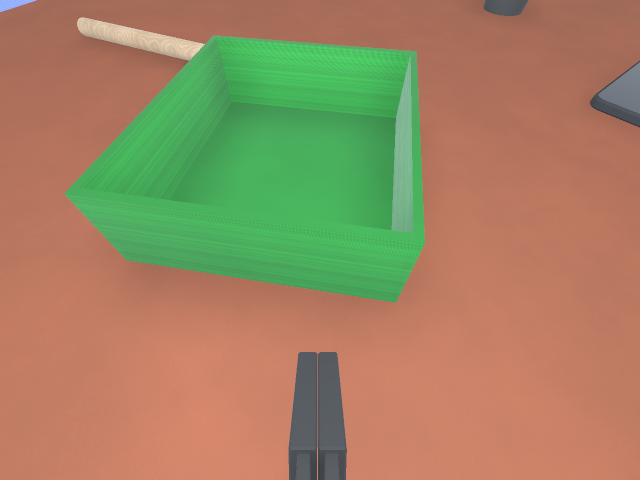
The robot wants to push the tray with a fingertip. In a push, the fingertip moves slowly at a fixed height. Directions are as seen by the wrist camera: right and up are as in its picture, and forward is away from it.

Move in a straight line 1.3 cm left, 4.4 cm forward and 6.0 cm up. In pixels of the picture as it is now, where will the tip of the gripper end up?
(292, 207)

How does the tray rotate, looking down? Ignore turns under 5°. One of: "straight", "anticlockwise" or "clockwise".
straight
